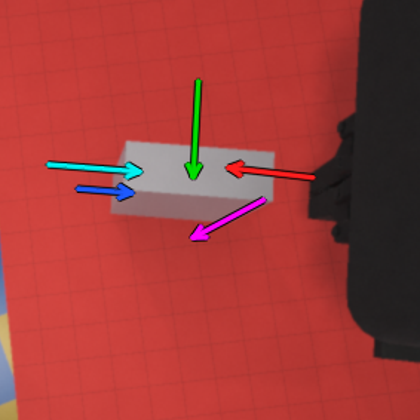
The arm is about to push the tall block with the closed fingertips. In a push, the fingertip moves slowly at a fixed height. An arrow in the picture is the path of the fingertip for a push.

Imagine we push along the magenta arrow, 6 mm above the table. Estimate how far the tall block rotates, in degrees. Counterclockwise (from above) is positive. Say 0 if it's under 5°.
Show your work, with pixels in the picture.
The push goes from (263, 200) to (193, 237).
In the picture, it goes mostly left.
The center of mass is at (183, 186). Projected to the push's height, it's at (172, 196).
The push's line passes below the center of mass.
Pushing left, below the center of mass, turns it clockwise.
Answer: -22
